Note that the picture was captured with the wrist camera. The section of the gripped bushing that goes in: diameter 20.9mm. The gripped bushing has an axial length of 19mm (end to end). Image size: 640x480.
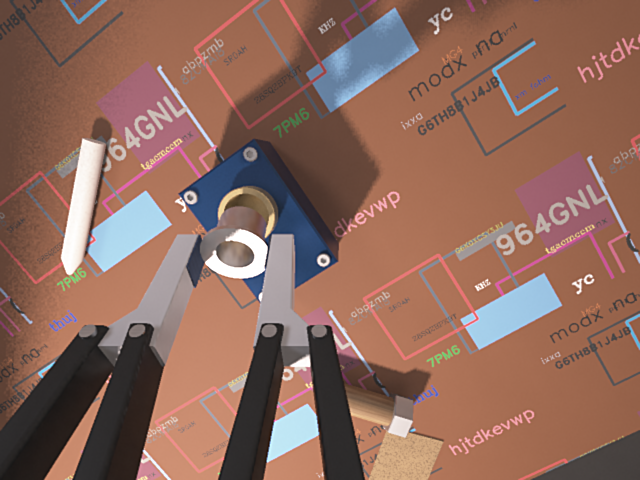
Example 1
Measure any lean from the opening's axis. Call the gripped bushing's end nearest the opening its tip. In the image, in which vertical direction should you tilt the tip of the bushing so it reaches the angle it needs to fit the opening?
Down

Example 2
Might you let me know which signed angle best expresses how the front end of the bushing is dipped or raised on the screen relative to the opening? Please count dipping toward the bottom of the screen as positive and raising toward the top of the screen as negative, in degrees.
-29°

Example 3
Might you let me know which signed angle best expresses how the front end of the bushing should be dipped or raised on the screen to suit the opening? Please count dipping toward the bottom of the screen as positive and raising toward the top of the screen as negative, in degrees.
+29°

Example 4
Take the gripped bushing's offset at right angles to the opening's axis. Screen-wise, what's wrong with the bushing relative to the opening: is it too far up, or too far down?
It's too far down on the screen.

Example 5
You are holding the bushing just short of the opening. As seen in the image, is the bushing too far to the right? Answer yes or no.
Yes
